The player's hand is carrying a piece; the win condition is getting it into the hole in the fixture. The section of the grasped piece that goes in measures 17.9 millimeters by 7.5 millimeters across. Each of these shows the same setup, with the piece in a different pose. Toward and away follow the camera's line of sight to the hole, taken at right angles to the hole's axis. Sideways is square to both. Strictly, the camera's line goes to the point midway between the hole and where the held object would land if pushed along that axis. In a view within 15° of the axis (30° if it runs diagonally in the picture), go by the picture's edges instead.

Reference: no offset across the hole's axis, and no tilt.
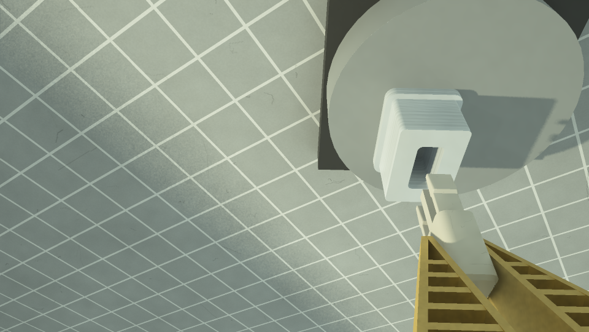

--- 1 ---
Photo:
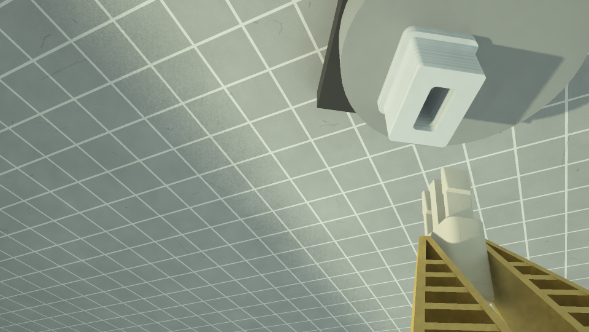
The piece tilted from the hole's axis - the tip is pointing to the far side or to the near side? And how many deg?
Near side, 7°

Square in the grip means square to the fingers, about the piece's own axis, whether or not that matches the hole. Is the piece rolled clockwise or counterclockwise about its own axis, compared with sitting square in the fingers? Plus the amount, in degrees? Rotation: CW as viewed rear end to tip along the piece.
Clockwise, 7°
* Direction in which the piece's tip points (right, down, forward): [0.10, -0.83, 0.54]

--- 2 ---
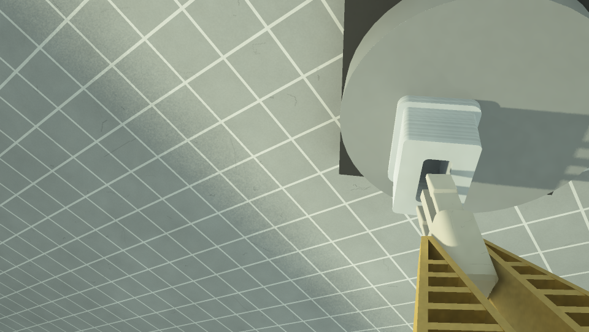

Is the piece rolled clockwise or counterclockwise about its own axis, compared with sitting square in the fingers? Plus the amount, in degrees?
0°
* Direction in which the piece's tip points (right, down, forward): [0.02, -0.67, 0.74]

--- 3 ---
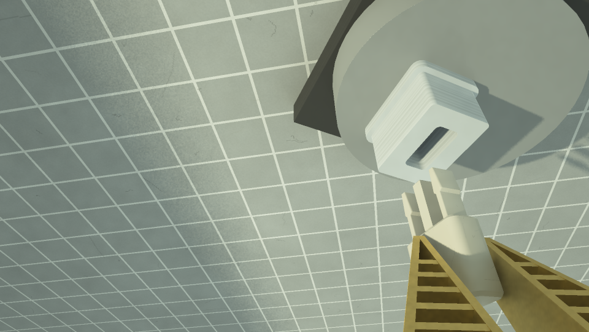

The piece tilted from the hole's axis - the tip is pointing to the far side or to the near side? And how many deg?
Near side, 9°

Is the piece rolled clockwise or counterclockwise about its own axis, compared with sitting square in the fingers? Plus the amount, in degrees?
Clockwise, 21°
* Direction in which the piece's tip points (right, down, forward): [-0.07, -0.82, 0.57]

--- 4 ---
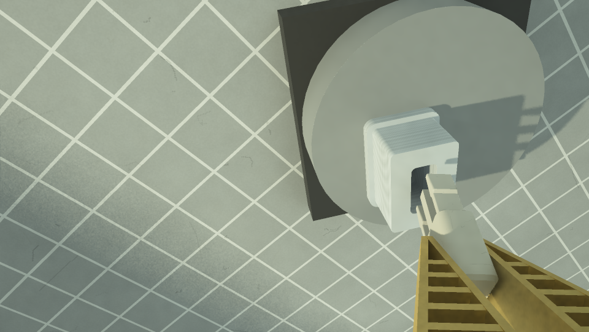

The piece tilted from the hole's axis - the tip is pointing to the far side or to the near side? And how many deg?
Near side, 1°

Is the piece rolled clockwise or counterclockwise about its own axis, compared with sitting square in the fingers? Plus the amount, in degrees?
0°
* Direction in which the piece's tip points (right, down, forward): [0.02, -0.67, 0.74]

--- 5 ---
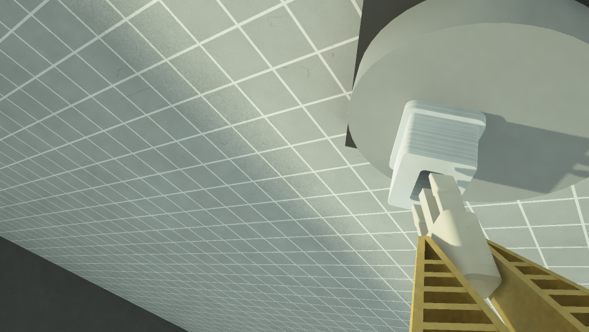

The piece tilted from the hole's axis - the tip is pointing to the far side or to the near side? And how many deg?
Far side, 11°

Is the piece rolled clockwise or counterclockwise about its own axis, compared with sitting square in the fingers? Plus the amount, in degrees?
Clockwise, 10°
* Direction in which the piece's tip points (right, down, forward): [0.02, -0.67, 0.74]

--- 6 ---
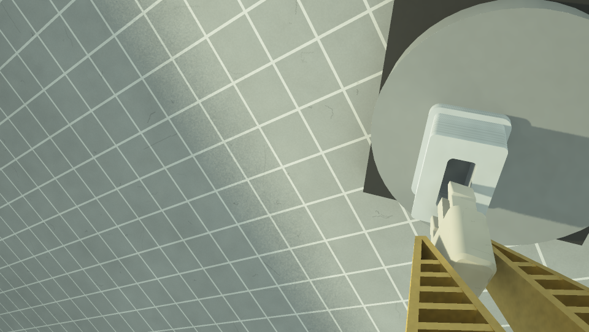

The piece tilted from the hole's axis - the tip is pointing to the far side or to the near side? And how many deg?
0°

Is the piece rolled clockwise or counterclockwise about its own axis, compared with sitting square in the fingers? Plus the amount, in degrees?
Clockwise, 11°
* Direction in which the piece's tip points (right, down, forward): [0.26, -0.48, 0.84]

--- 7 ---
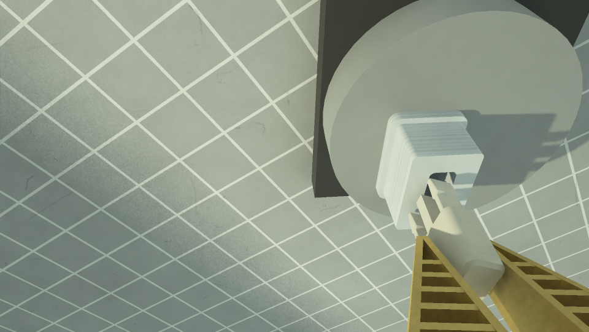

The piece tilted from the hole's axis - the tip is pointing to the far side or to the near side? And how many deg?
Far side, 10°

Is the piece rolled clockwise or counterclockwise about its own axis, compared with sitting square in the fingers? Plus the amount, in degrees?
Clockwise, 15°
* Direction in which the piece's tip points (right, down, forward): [0.02, -0.54, 0.84]
